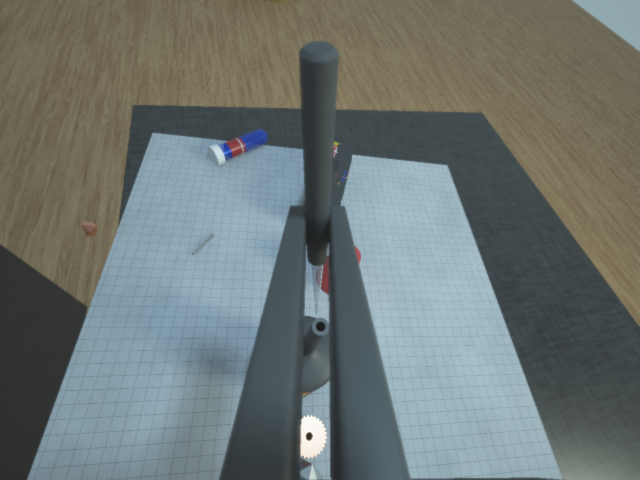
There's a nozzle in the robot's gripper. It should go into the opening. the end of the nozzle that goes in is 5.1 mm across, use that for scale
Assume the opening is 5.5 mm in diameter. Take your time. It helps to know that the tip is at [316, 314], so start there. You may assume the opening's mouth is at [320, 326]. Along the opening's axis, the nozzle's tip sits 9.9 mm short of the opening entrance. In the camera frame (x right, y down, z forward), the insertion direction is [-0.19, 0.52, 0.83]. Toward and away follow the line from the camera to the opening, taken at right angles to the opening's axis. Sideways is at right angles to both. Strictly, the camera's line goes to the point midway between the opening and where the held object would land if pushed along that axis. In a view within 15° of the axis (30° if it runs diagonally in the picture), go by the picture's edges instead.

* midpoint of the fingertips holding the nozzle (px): [317, 215]
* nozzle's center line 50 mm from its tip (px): [317, 265]
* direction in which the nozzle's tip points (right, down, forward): [-0.02, 0.60, 0.80]
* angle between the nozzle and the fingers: 90°
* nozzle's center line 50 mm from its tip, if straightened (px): [338, 274]
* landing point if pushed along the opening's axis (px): [313, 319]

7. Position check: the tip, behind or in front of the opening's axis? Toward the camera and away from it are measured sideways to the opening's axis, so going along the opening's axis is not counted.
behind

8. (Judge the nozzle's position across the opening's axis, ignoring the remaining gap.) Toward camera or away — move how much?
1 mm toward the camera.

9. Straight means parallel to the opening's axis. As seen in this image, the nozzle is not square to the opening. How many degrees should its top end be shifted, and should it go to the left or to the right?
11 degrees, to the right

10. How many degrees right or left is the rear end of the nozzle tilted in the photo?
11° left.

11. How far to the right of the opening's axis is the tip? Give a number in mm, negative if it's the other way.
-5
